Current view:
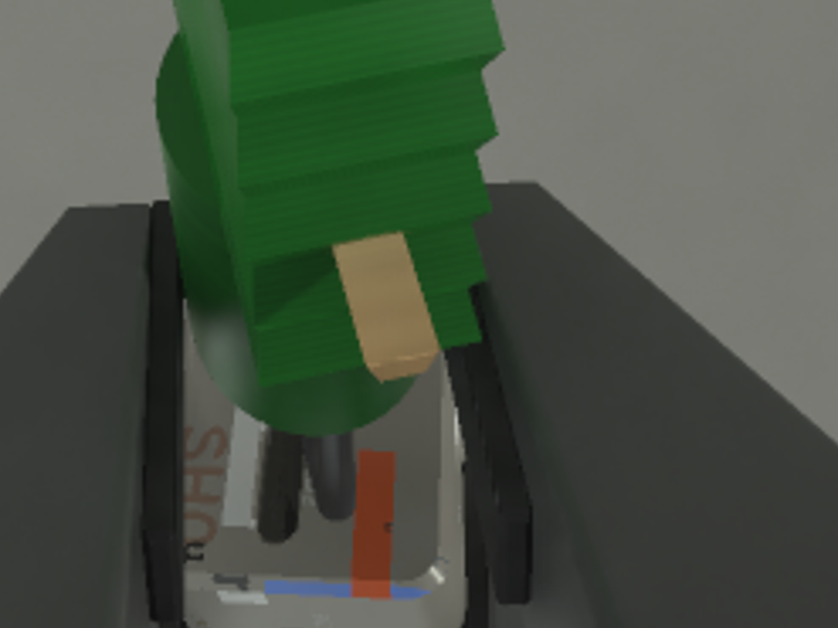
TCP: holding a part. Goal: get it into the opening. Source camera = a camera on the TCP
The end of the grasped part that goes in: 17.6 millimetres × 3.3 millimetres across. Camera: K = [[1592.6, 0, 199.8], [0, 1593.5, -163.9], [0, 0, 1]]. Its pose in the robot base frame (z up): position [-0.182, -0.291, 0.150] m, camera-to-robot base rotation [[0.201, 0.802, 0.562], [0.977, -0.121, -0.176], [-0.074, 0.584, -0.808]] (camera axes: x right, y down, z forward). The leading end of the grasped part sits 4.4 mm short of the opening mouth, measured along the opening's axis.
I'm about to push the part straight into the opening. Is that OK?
Not yet. Tilt the part's tail end 7° to the left and 3° further from the camera, pivoting on its tip. Twist it 18° clockwise, as seen from its tail end. Move the part 0.30 cm to the left and 0.24 cm further from the camera. Then push it straight in.

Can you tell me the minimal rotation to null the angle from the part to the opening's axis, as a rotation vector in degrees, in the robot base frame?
[1, -1, 7]

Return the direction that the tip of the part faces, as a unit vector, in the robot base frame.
[0.98, -0.13, -0.13]

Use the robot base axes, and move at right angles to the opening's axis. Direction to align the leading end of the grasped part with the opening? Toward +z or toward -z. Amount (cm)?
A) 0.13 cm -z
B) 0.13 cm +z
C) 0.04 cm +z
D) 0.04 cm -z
A

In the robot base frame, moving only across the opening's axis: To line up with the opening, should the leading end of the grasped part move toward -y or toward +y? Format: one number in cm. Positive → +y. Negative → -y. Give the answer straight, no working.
-0.36

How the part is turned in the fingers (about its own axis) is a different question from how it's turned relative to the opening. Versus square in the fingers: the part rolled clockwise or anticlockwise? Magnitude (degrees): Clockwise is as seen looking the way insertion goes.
9° anticlockwise

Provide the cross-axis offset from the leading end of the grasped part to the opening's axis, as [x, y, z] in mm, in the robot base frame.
[-0.2, -3.6, -1.3]

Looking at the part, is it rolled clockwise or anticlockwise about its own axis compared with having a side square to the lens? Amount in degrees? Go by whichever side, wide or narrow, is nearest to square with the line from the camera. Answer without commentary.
10° anticlockwise
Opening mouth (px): x=283, y=437
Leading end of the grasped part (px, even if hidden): x=316, y=424
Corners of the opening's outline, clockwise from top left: x=272, y=344, x=312, y=345, x=296, y=539, x=252, y=537
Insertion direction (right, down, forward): [0.21, 0.73, 0.66]
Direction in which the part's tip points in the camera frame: [0.08, 0.73, 0.68]
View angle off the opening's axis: 29°
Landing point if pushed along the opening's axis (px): x=324, y=449
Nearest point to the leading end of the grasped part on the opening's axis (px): x=274, y=412
